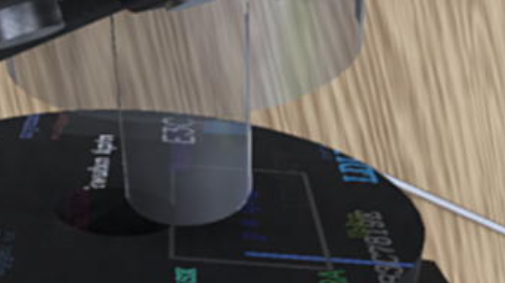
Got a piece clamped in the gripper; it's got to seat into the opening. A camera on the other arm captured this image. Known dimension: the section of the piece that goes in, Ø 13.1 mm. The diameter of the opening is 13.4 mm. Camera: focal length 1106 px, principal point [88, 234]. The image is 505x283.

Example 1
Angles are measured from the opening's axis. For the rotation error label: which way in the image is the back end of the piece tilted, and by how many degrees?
Left, 7°

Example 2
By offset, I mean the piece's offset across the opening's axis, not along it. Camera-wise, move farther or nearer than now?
Farther

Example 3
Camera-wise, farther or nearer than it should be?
Nearer

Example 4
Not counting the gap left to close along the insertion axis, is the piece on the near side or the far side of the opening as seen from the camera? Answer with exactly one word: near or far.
near

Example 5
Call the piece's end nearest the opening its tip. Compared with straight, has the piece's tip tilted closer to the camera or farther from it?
Farther from the camera.

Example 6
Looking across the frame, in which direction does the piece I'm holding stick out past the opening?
To the right.

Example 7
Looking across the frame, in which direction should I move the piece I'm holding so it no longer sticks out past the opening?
To the left.
